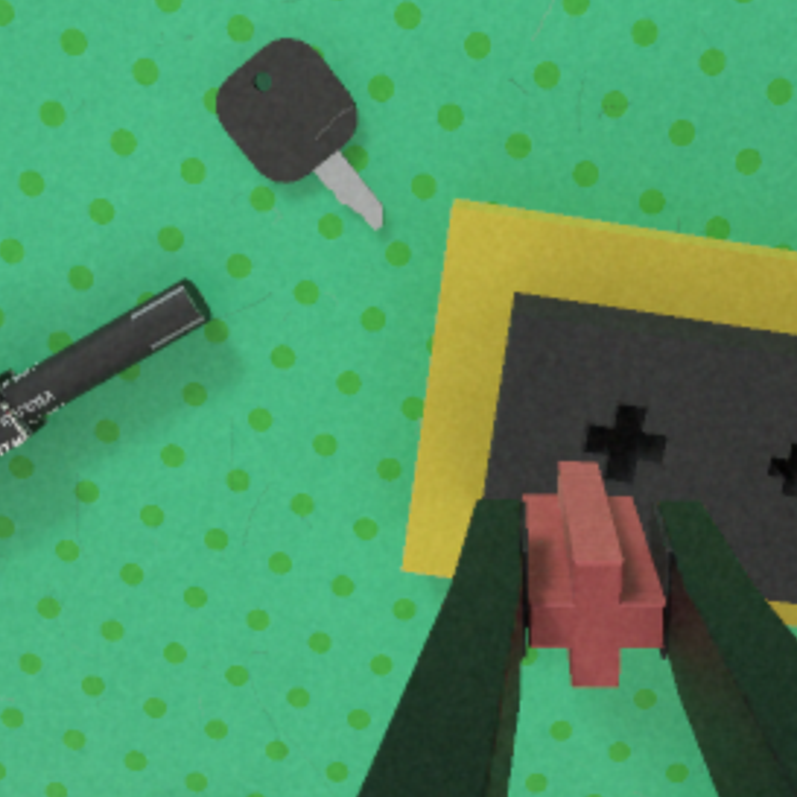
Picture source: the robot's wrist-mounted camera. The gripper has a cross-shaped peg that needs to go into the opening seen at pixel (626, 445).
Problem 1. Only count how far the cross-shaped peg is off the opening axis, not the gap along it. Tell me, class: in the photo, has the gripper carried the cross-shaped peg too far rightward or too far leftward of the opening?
It has carried it too far leftward.
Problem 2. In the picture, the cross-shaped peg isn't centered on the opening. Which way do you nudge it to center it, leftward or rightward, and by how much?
Rightward, 11 mm
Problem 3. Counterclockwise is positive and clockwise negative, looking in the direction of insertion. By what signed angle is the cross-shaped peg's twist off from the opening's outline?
+8.3°
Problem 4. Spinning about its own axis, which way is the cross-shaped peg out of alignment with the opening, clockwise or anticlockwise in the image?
It's out anticlockwise.
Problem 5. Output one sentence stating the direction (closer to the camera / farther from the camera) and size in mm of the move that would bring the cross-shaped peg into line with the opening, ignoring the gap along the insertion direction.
Move it 13 mm farther from the camera.
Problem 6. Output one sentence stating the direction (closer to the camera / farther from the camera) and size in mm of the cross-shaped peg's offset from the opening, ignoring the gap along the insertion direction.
The cross-shaped peg is 13 mm closer to the camera.
